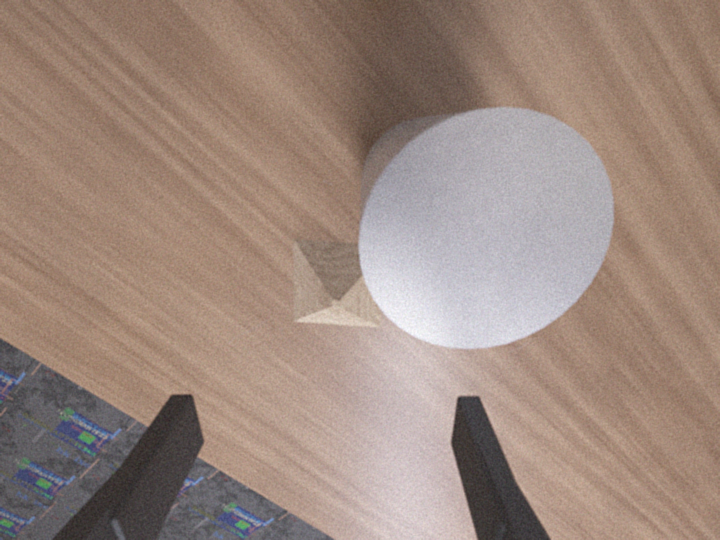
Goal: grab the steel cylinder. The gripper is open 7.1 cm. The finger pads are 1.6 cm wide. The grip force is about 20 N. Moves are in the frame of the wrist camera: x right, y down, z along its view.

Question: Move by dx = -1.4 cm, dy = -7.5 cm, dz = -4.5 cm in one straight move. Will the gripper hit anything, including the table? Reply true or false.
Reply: true

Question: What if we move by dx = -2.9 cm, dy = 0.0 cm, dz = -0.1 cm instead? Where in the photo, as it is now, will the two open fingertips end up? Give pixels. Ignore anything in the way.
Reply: (93, 420) and (349, 422)

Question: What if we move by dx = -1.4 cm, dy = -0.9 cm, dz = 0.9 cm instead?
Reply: (167, 376) and (398, 378)

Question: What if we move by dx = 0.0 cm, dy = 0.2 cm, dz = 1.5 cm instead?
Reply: (221, 405) and (440, 406)

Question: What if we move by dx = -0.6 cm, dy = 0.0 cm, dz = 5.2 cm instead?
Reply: (242, 365) and (406, 366)

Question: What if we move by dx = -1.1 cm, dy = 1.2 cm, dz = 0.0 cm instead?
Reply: (161, 461) and (414, 463)

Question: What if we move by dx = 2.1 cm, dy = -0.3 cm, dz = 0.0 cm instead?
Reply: (273, 408) and (526, 409)

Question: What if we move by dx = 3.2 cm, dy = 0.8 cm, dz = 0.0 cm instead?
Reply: (313, 447) and (566, 448)
